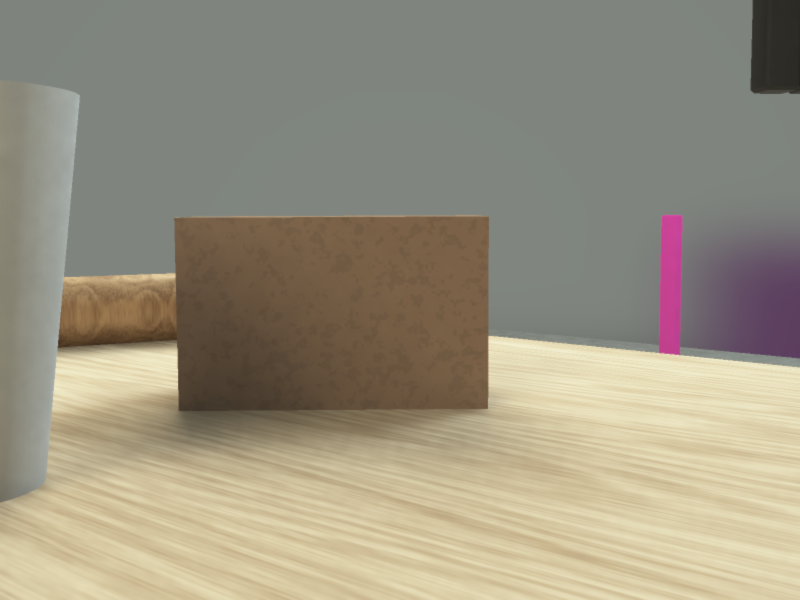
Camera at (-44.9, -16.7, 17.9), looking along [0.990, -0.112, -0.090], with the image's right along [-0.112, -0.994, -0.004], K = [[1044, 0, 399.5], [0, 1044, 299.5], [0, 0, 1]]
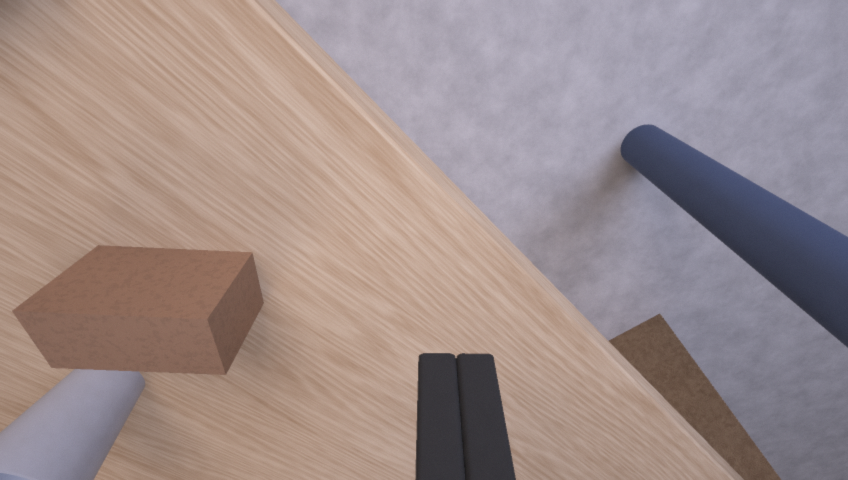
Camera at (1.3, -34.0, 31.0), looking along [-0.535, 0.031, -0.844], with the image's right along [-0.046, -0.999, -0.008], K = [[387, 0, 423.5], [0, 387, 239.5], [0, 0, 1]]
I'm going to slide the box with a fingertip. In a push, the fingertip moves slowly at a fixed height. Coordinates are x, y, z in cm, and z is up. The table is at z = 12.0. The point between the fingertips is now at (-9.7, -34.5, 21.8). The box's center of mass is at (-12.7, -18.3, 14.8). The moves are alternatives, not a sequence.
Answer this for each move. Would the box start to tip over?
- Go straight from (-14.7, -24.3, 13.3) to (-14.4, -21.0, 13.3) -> No.
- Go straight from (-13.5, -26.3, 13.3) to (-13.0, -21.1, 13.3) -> No.
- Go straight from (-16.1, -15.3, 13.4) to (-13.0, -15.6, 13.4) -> No.
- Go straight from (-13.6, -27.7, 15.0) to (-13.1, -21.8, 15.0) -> No.
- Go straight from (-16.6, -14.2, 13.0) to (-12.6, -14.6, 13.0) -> No.
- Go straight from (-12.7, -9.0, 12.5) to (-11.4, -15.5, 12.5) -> No.
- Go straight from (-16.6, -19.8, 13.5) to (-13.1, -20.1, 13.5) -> No.
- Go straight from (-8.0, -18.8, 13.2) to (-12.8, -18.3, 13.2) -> No.
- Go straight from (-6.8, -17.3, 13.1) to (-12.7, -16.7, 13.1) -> No.
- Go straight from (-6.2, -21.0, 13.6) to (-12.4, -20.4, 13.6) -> No.
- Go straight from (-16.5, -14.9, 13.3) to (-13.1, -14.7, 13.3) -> No.
